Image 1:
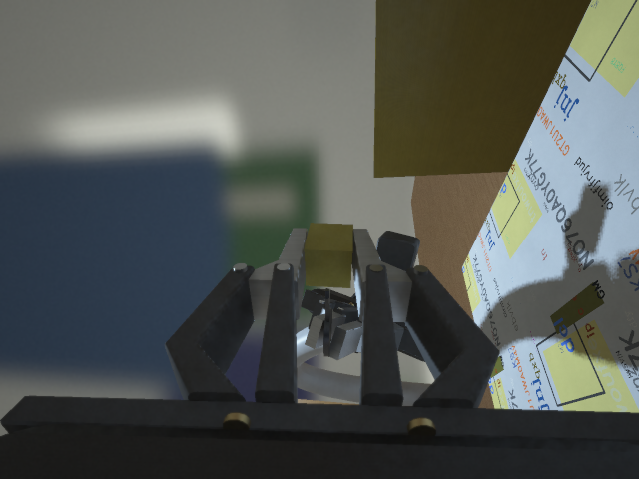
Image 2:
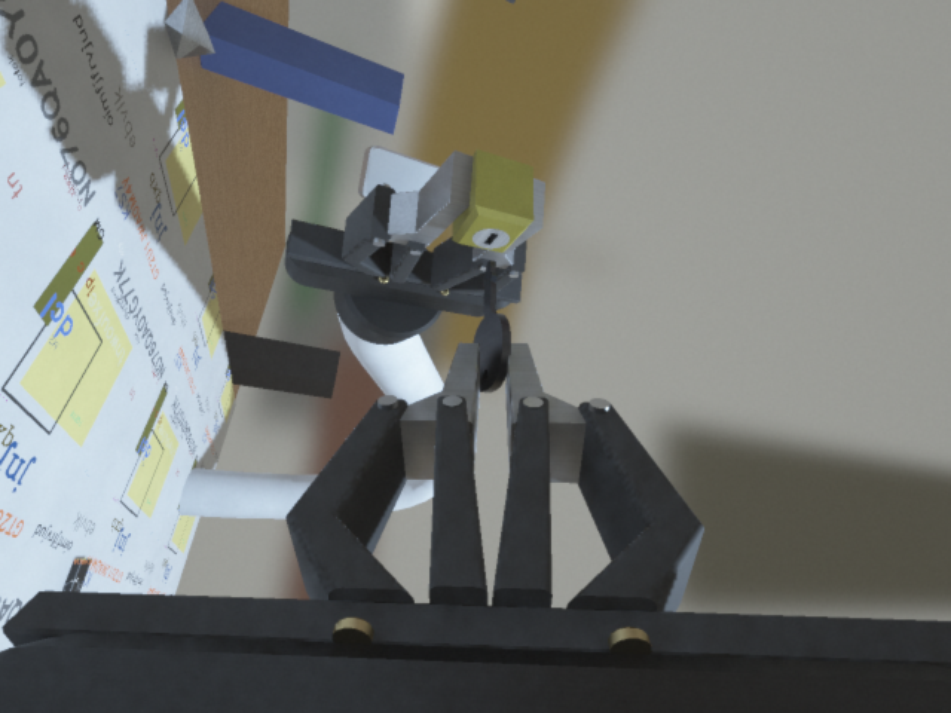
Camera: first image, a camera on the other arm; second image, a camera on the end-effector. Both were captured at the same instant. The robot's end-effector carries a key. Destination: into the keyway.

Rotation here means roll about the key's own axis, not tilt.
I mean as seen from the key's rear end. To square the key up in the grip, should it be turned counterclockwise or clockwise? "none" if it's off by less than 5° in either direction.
counterclockwise
